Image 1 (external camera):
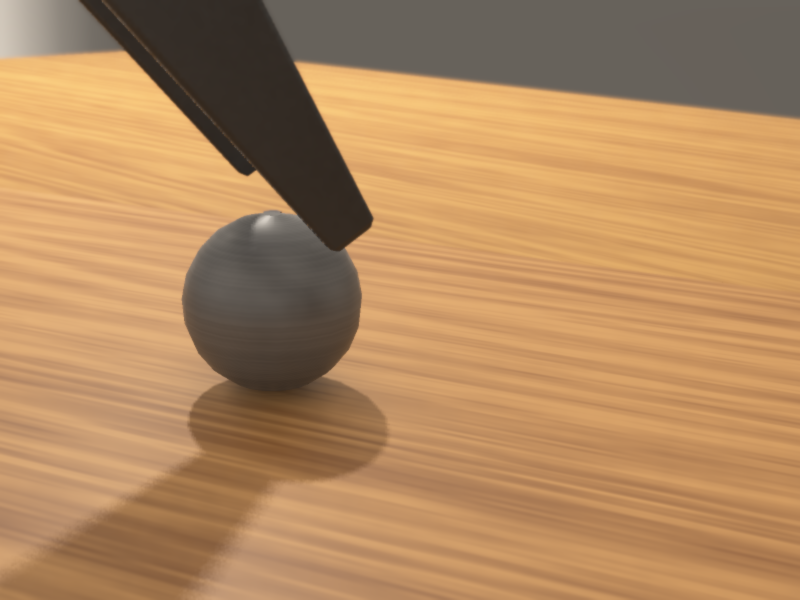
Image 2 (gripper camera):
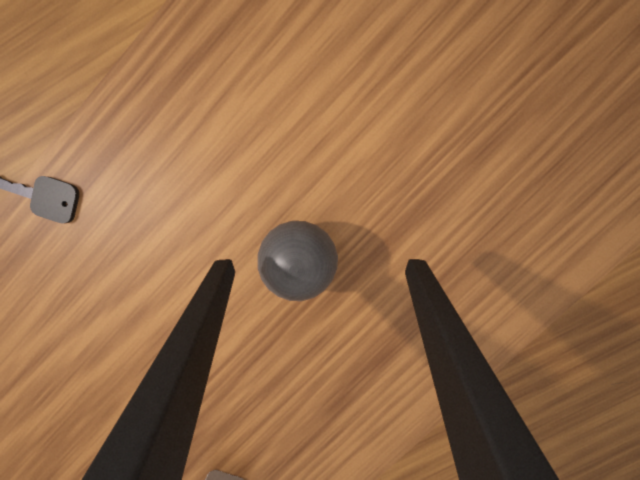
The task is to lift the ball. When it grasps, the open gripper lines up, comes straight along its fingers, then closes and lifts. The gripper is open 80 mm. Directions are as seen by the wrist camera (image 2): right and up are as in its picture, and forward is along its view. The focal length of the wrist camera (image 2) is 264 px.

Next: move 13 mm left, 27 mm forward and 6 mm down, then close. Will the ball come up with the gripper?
Yes.
